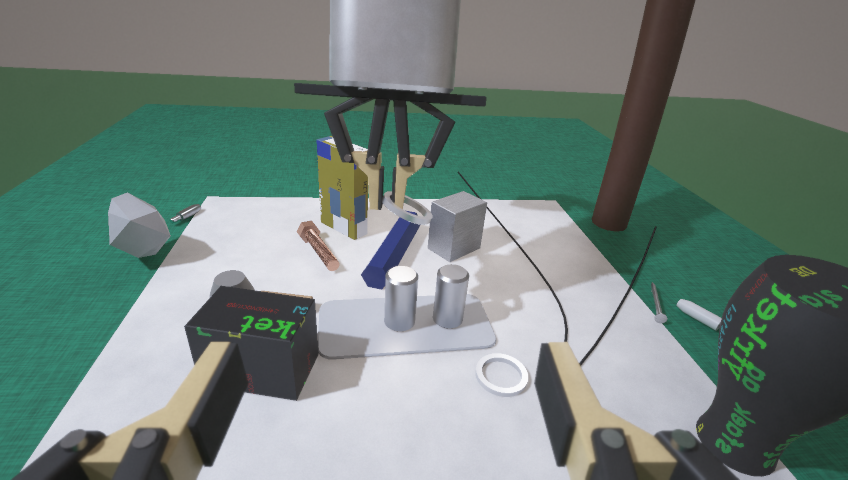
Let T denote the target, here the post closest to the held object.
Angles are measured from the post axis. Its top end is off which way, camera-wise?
Away from the camera.
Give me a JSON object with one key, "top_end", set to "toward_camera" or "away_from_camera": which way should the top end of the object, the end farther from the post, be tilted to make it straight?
{"top_end": "toward_camera"}
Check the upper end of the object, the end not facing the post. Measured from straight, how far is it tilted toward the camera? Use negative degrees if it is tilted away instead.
-6.8°
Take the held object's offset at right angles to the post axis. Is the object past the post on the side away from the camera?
Yes
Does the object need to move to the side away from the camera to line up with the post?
No
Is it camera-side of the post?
No.
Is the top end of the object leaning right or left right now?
Right
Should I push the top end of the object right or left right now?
Left
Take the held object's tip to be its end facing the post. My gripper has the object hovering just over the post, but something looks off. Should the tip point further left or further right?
Further right.
